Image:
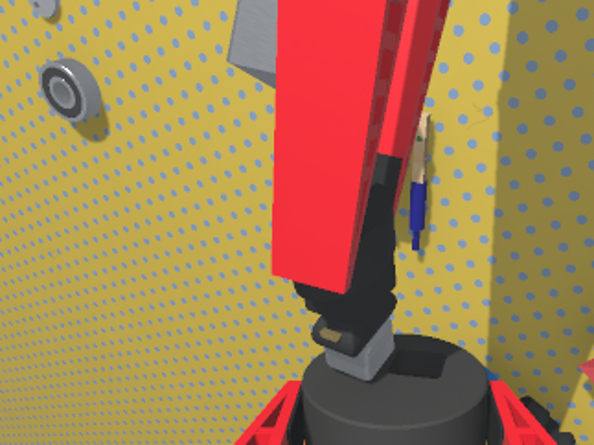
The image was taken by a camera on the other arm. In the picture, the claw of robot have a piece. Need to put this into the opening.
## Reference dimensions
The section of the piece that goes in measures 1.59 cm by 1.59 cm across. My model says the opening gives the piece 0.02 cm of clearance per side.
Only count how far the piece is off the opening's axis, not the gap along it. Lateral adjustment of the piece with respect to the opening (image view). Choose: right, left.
Right
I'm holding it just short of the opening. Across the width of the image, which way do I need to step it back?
To the right.
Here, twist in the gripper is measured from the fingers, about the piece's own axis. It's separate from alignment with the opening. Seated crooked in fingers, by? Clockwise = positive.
+19°
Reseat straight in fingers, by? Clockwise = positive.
-19°
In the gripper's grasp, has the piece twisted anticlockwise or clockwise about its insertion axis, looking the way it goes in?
Clockwise
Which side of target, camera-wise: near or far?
Near.
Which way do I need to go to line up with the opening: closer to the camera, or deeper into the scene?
Deeper into the scene.
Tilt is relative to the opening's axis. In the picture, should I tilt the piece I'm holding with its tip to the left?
Yes
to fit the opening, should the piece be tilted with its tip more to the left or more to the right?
left
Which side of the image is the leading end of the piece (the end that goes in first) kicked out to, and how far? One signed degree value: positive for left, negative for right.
-4°
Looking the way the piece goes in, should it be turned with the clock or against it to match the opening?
Against it
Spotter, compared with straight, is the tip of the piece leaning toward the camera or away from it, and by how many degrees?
Away from the camera, 19°
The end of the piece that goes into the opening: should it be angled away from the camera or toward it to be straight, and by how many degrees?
Toward the camera, 19°
